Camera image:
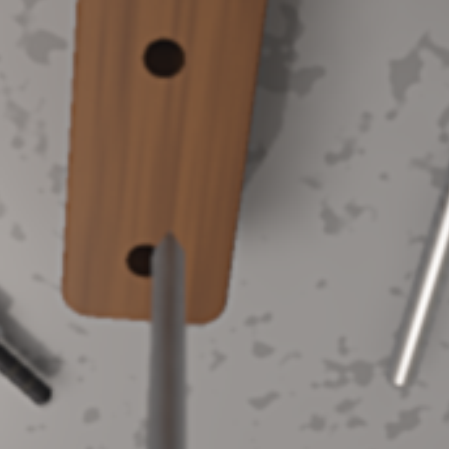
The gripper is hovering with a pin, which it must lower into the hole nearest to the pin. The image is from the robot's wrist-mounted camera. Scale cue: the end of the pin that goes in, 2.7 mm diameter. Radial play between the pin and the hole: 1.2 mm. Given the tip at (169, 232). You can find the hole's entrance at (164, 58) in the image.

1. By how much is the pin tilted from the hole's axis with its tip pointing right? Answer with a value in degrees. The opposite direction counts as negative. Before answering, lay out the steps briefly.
Tip at (169, 232)
20 mm back along its center line: (167, 372)
If it were straight, that would be at (167, 372)
The difference has a component of 0.4 px right
At about 14.21 px/mm, that's 0.4 / 14.21 = 0.0 mm
Its rear end leans asin(0.0 / 20) = 0° that way
=> 0

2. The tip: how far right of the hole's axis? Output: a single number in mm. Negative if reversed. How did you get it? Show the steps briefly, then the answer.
Tip at (169, 232), hole at (164, 58)
Gap along the axis ≈ 42.2 mm
Pushed straight in, it lands at (172, 58)
Its miss has a component of 8.7 px right
Scale that way ≈ 8.39 px/mm
Offset = 8.7 / 8.39 = 1.0 mm
=> 1.0
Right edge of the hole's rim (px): (185, 59)
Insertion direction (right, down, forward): [-0.01, -0.47, 0.88]
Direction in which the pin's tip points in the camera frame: [-0.01, -0.47, 0.88]
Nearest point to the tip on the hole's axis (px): (157, 232)
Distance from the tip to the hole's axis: 1.0 mm
